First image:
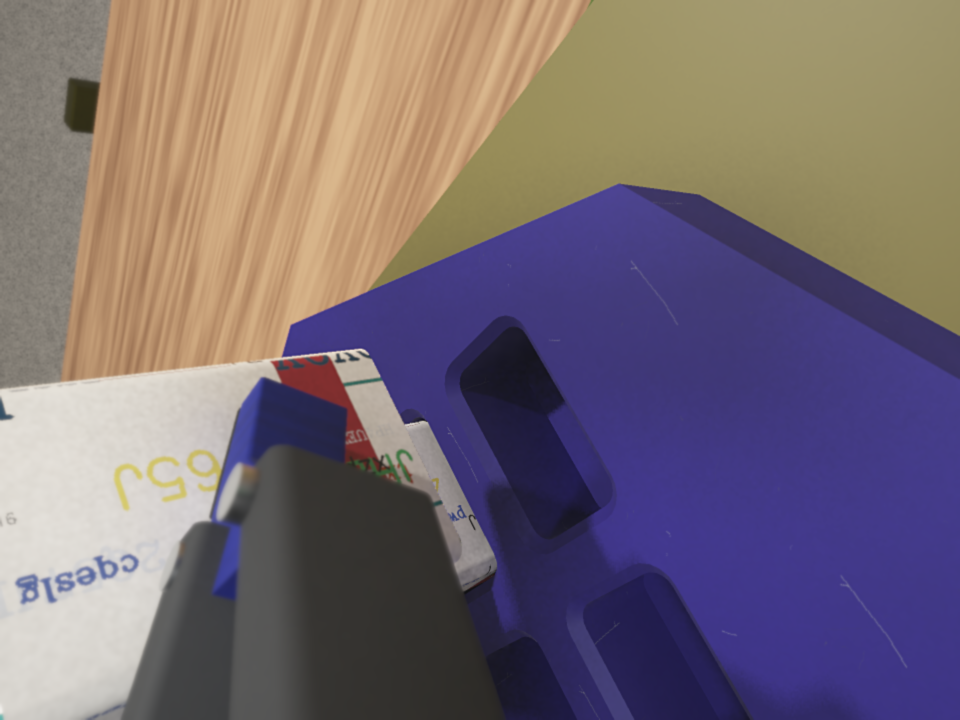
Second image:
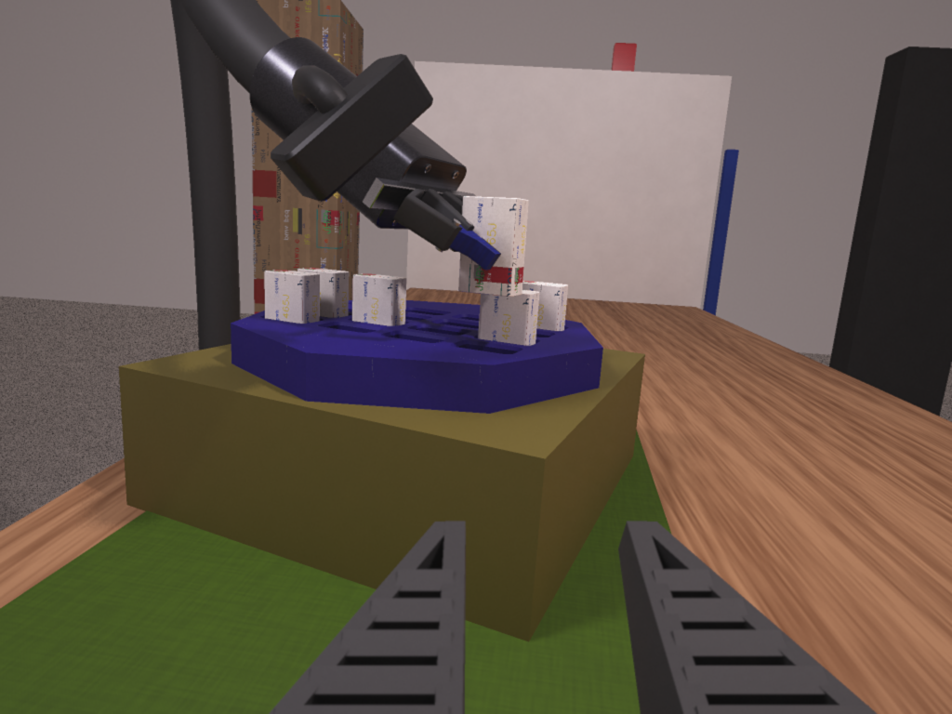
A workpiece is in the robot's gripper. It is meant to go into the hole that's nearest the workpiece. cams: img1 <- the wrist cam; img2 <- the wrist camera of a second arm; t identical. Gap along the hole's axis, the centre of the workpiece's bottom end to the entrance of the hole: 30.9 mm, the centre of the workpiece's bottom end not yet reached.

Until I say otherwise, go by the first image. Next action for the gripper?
It's lined up and straight, so guide it straight in.
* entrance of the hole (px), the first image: (522, 434)
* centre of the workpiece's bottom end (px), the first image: (382, 472)
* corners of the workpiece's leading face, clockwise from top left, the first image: (365, 341), (470, 553), (399, 601), (311, 406)
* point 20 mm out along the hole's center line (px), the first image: (438, 456)
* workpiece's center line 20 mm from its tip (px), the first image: (255, 506)
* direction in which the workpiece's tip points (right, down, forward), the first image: [0.69, -0.10, 0.72]
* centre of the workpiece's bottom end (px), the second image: (490, 292)
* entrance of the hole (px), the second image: (486, 346)
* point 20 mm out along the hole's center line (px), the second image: (488, 312)
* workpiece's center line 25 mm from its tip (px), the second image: (492, 247)
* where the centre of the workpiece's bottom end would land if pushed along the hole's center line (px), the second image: (486, 346)
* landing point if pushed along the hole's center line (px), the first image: (522, 434)
